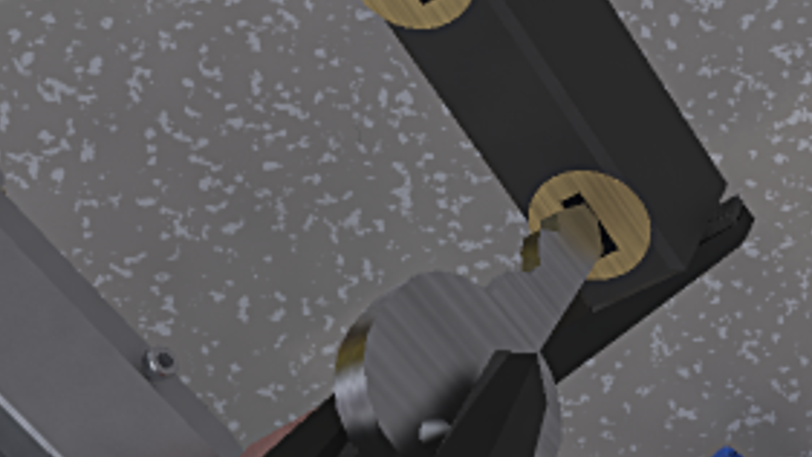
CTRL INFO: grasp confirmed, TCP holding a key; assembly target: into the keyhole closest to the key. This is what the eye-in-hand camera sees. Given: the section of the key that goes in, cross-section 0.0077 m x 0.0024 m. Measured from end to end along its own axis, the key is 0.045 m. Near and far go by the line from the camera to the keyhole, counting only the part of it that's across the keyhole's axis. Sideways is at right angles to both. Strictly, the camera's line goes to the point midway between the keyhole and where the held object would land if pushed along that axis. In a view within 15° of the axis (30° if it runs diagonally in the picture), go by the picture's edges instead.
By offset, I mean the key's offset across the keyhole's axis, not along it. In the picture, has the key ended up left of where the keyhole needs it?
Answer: Yes
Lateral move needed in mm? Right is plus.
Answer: 1 mm
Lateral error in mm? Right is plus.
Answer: -1 mm
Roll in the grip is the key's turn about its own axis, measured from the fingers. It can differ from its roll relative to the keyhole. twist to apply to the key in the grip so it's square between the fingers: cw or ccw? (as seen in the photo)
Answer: cw
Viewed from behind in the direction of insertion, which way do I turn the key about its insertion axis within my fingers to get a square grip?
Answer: Clockwise
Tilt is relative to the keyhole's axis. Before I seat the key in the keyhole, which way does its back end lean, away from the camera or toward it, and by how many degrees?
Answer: Away from the camera, by 4.0 degrees.
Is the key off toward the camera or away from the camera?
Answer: toward the camera
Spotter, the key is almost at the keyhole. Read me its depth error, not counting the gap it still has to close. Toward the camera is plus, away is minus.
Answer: +1 mm
